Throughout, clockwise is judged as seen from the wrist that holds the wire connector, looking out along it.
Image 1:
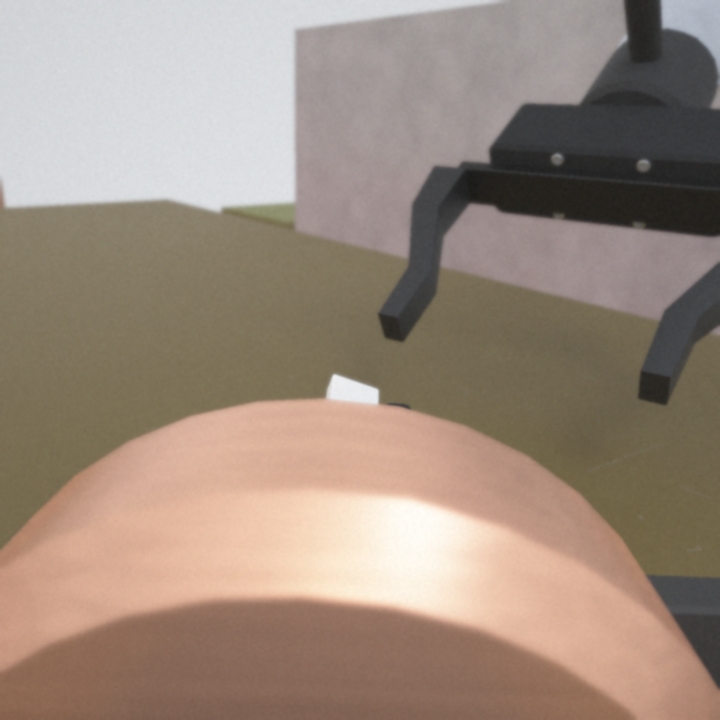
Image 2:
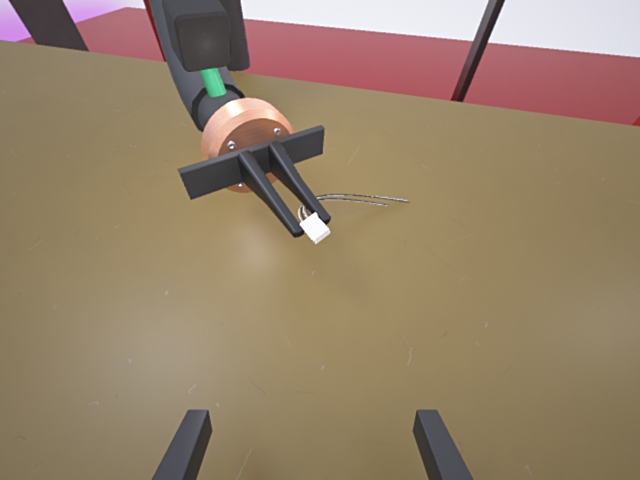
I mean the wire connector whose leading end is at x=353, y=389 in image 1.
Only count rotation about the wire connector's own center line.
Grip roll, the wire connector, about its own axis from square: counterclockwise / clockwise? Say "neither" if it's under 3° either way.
Clockwise
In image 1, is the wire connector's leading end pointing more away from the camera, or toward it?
Away
